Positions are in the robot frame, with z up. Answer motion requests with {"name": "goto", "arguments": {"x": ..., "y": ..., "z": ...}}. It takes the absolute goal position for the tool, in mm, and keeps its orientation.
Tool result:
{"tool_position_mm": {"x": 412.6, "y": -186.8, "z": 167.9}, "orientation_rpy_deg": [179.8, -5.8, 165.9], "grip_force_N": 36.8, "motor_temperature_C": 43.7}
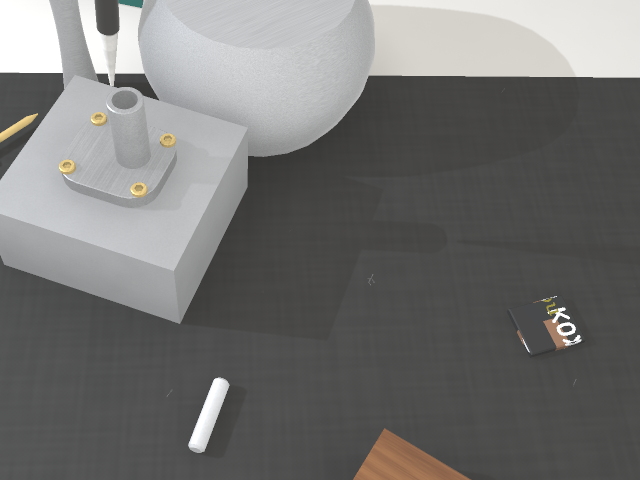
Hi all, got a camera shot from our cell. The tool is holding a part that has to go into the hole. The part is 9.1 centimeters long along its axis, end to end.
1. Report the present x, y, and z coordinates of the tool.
{"x": 412.6, "y": -186.8, "z": 167.9}
